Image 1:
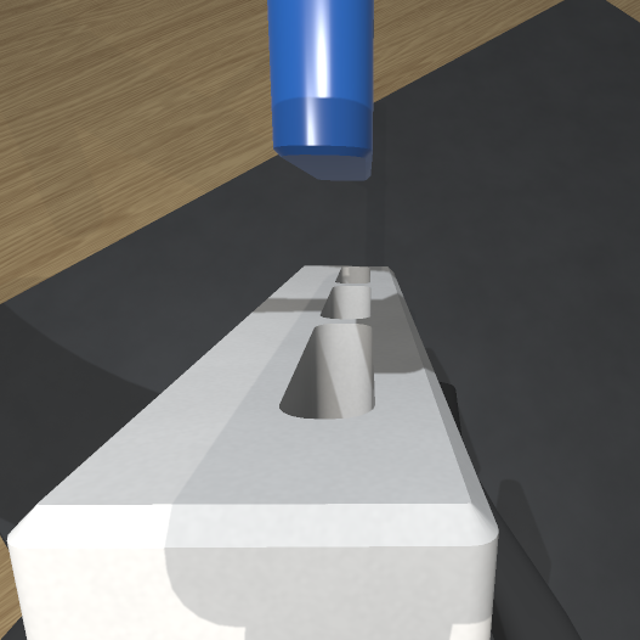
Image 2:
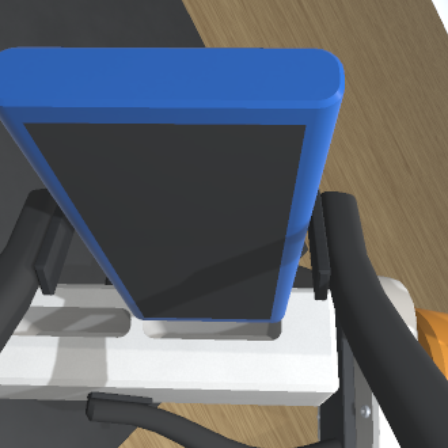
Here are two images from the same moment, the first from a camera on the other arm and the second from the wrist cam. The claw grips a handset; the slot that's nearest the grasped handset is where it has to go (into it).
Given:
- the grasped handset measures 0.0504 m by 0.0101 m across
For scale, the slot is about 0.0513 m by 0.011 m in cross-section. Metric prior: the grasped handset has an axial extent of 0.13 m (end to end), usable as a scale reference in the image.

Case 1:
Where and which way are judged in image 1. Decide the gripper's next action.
It's lined up and straight, so slide it straight in.

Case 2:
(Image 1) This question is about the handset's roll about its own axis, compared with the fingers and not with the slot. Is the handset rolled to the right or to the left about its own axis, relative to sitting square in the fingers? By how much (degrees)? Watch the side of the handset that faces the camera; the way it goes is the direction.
0°
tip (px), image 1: [335, 171]
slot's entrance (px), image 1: [337, 357]
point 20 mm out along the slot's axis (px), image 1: [335, 221]
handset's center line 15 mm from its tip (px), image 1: [333, 50]
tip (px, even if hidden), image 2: [208, 306]
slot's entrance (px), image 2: [212, 324]
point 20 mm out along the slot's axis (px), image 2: [209, 311]
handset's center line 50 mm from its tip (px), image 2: [198, 258]
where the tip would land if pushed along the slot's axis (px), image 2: [212, 324]
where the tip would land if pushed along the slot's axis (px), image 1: [337, 357]
